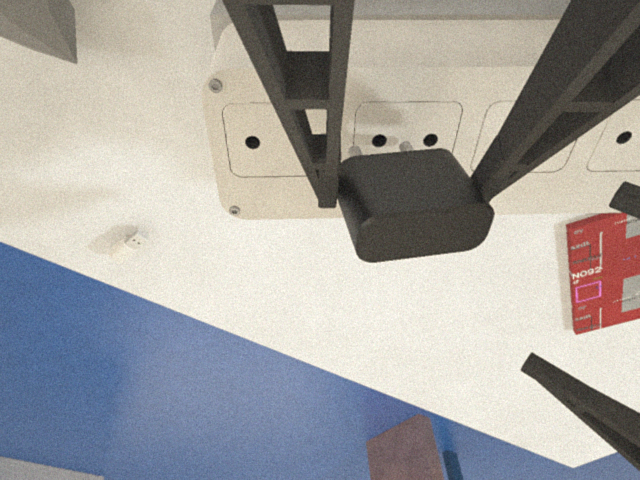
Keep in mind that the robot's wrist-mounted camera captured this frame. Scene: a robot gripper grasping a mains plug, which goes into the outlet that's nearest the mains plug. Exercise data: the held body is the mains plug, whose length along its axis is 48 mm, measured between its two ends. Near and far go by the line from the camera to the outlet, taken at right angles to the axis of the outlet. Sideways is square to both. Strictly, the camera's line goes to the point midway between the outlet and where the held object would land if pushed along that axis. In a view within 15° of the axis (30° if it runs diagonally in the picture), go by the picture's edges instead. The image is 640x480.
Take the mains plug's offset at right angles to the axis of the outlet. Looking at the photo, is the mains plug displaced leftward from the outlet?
Yes
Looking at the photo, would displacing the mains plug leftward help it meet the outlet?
No
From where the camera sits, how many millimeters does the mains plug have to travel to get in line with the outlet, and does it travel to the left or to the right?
9 mm, to the right
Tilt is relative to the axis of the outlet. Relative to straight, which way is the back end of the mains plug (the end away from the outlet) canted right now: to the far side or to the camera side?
Far side
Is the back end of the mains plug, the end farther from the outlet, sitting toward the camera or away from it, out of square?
Away from it
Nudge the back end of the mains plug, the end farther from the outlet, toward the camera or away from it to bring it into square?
Toward the camera
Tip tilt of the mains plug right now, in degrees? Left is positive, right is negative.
+7°
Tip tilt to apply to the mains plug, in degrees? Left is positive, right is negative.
-7°
